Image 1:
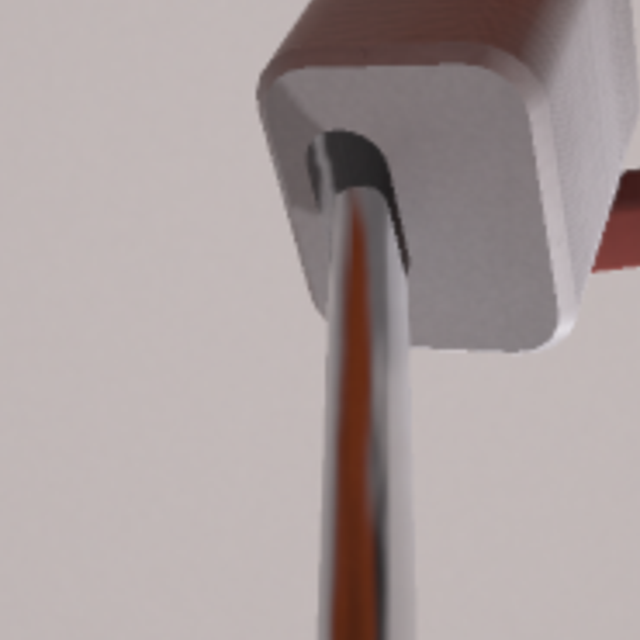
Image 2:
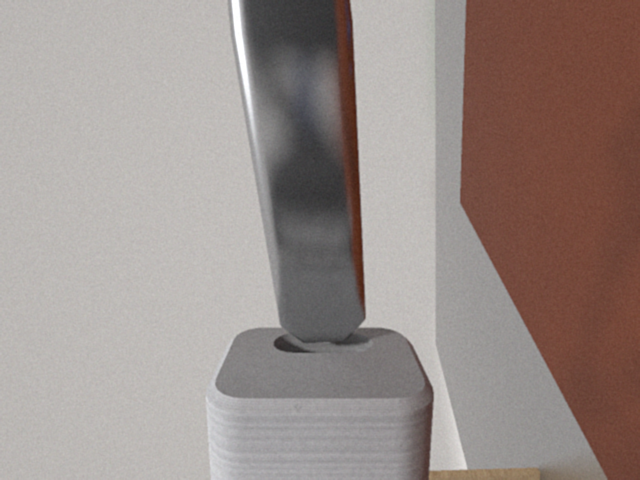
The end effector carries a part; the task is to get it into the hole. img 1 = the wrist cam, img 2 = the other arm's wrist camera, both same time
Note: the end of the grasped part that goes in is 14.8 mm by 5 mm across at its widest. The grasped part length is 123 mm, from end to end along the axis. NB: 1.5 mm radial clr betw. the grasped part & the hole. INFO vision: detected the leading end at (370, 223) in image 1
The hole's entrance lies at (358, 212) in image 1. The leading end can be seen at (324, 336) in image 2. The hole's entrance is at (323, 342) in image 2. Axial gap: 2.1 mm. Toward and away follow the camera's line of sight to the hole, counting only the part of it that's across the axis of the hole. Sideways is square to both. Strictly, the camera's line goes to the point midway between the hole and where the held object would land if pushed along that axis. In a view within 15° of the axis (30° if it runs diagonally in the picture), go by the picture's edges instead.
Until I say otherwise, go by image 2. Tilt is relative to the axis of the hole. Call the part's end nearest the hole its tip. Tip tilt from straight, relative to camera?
17° away from the camera.
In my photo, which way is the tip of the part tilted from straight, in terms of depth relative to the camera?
Away from the camera
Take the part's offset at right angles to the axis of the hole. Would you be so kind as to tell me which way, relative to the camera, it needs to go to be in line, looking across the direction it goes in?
Away from the camera
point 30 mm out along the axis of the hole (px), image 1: (242, 435)
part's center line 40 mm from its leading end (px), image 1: (370, 580)
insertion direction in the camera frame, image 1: [0.29, -0.64, 0.71]
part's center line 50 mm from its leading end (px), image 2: (289, 12)
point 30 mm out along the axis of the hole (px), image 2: (323, 173)
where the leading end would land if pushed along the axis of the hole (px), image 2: (324, 347)
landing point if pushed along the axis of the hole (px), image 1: (377, 210)
